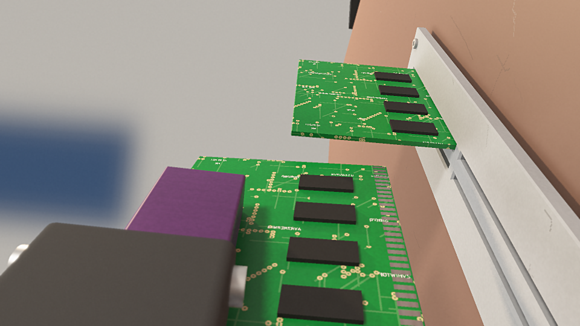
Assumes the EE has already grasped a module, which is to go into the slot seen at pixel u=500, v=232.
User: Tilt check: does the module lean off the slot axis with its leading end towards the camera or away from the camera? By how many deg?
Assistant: 5 degrees towards

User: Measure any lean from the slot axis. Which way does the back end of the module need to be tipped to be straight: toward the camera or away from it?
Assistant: The back end needs to be tipped toward the camera.

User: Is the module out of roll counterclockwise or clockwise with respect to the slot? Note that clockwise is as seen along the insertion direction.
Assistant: counterclockwise

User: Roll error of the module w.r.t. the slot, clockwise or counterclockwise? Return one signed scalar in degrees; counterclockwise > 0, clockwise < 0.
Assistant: 7

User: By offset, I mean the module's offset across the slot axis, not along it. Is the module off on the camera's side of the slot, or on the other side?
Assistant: the camera's side

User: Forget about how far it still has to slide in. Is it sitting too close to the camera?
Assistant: Yes

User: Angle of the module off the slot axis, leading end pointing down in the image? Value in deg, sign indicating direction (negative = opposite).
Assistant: -1

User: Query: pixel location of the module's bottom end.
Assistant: x=401, y=233

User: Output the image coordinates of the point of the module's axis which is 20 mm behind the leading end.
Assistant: x=310, y=227

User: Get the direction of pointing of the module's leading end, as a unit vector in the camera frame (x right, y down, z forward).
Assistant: [0.99, 0.05, -0.09]

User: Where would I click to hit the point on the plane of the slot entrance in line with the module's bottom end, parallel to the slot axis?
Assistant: x=505, y=243

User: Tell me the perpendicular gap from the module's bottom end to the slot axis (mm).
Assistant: 3.0
